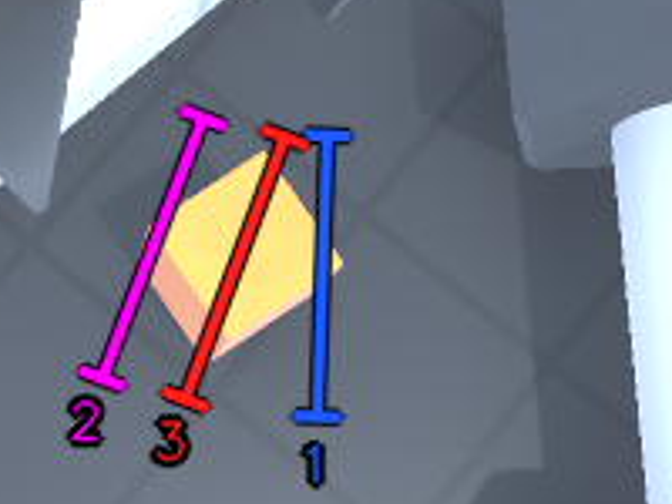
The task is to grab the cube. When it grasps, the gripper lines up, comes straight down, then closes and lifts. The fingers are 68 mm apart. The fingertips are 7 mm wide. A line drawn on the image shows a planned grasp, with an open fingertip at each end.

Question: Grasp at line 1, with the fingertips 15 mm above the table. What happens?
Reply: It slips out as the fingers close.
